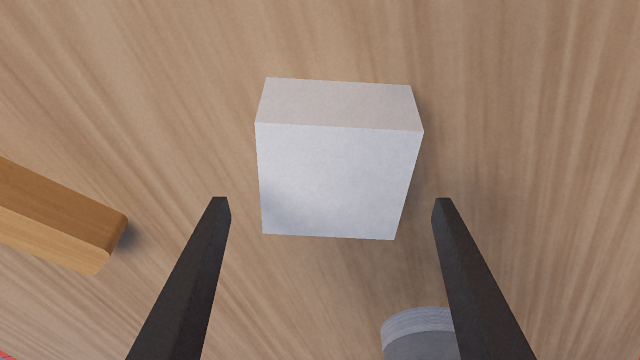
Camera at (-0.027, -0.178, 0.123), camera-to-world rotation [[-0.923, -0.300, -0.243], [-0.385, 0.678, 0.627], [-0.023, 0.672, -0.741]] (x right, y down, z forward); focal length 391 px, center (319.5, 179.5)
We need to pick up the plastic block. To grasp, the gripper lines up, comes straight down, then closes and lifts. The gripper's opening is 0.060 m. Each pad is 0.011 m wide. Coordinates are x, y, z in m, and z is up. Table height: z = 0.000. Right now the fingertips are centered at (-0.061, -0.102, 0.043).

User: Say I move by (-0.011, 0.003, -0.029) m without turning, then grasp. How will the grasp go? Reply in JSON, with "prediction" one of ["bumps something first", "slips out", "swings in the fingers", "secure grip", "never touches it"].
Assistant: {"prediction": "bumps something first"}

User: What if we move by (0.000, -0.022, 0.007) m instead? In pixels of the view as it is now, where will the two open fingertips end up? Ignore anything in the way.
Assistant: (244, 172) and (488, 173)

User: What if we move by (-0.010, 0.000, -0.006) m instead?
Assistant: (264, 201) and (457, 202)
